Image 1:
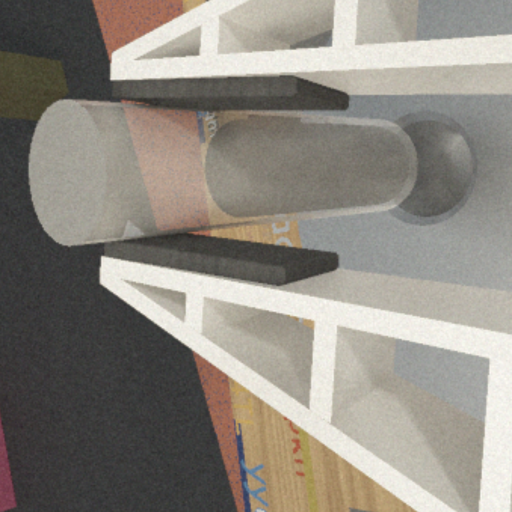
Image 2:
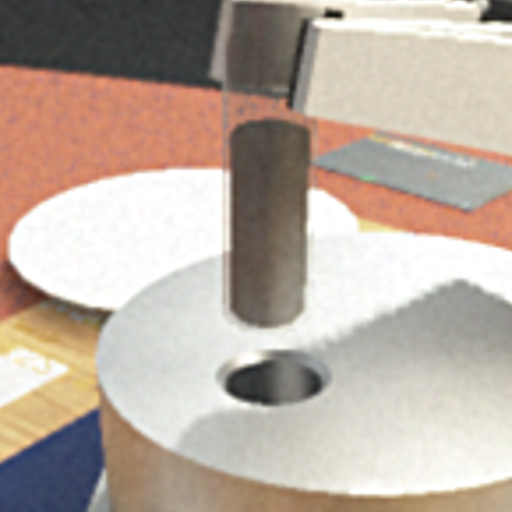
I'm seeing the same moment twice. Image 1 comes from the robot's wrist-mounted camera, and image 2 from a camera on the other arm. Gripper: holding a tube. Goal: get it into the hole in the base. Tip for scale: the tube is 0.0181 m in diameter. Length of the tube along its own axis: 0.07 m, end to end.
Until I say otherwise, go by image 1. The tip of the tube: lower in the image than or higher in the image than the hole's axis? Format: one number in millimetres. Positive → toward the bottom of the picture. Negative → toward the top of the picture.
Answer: 0.0

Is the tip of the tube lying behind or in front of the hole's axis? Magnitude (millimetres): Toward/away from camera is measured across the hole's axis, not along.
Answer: 1.1 mm behind

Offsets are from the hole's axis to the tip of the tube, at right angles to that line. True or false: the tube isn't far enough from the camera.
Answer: False

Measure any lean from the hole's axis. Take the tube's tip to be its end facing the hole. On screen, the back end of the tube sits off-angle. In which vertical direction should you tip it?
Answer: Up

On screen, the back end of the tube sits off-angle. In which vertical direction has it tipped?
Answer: Down
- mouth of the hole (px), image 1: (420,168)
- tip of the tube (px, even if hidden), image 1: (378,165)
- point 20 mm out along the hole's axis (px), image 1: (367,164)
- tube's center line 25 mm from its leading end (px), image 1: (297,167)
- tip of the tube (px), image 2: (267,315)
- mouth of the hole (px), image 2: (273,376)
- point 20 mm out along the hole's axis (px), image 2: (271,289)
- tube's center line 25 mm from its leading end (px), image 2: (269,202)
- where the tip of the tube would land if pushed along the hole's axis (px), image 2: (268,377)
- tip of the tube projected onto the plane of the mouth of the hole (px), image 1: (415,167)
